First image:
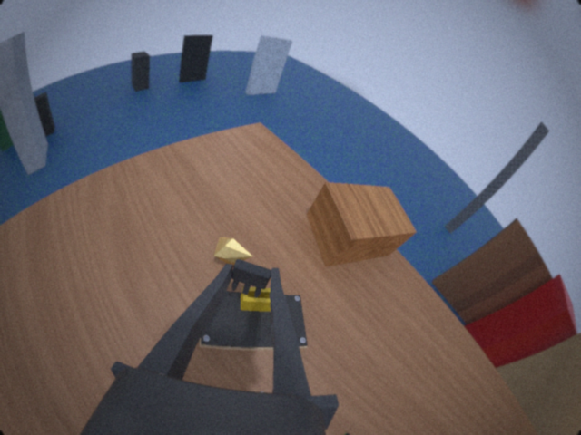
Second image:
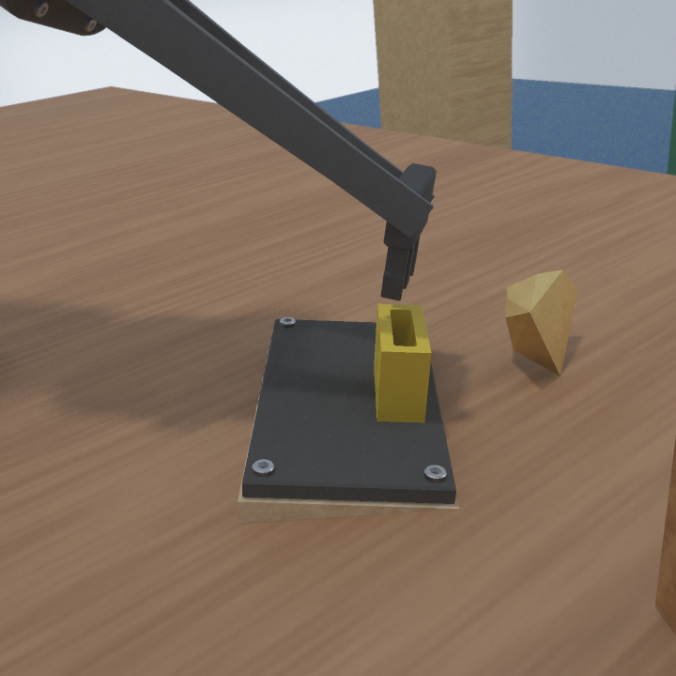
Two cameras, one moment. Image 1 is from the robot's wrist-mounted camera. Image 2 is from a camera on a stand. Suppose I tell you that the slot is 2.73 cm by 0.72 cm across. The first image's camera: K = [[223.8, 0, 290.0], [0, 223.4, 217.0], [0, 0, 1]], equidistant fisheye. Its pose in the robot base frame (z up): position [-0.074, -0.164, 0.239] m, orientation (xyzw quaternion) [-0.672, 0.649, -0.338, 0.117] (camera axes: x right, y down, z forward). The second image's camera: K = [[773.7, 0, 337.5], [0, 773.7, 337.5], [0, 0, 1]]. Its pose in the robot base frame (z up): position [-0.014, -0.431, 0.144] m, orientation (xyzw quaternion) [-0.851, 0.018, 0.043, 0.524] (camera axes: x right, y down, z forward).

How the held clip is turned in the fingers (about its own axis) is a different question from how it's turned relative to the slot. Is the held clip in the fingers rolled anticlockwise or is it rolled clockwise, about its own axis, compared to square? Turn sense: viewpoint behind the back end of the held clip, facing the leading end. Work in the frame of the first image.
clockwise
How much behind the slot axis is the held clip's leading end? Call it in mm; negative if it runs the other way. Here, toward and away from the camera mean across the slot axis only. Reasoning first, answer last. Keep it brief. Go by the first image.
The first image: leading end at x=245, y=291, slot at x=261, y=294
The second image: leading end at x=397, y=284, slot at x=402, y=326
Let g be the gap along the axis, d the offset away from the first image's camera, and s the offset to the right in the first image
s ≈ -15.3 mm
In the first image it looks -3.6 mm out along the axis: 0.46 g + 0.89 d + 0.07 s = -3.6
In the second image it looks 14.2 mm out along the axis: 0.9 g - 0.11 d - 0.42 s = 14.2
Solving: g = 7.8 mm, d = -6.9 mm
Final answer: -6.9
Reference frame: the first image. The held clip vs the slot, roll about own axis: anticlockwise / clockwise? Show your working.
Across its leading end, its midline runs from x=232, y=287 to x=257, y=295
Matched to the slot, that would run from x=232, y=290 to x=257, y=292
So it's rolled about 15° clockwise
Final answer: clockwise
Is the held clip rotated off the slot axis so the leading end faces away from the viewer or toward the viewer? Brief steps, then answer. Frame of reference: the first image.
Leading end at x=245, y=291
30 mm back along its center line: x=251, y=273
If it were straight, that would be at x=250, y=275
The difference has a component of 2.8 px away from the viewer
At about 1.04 px/mm, that's 2.8 / 1.04 = 2.7 mm
Its back end leans asin(2.7 / 30) = 5° that way, so its leading end points toward the viewer
Final answer: toward
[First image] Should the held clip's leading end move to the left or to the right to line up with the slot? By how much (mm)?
15.3 mm right
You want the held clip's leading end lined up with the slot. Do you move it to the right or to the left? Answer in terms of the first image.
right
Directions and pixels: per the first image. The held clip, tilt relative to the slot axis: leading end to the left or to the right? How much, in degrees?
1° left
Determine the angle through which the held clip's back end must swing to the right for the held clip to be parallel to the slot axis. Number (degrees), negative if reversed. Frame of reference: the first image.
-1
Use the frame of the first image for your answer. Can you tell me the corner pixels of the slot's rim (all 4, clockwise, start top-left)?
x=247, y=290, x=274, y=292, x=275, y=298, x=247, y=297
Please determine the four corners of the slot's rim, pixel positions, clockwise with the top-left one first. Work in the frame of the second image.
x=389, y=309, x=411, y=309, x=417, y=346, x=393, y=345
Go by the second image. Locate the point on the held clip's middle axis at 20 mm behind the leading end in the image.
x=406, y=229
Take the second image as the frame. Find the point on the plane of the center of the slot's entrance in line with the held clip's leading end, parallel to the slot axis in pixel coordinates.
x=396, y=305
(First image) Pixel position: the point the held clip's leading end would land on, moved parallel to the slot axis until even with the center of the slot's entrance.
x=244, y=294
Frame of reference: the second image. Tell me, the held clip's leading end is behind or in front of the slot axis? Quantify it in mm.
16.5 mm behind
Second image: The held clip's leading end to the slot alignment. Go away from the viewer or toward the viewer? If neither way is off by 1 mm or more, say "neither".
toward
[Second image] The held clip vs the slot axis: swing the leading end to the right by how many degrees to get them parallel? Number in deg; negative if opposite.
+5
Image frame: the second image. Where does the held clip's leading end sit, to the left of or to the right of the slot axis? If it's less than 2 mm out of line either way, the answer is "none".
left
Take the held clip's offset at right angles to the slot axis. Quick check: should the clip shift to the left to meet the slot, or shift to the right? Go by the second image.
It should shift to the right.
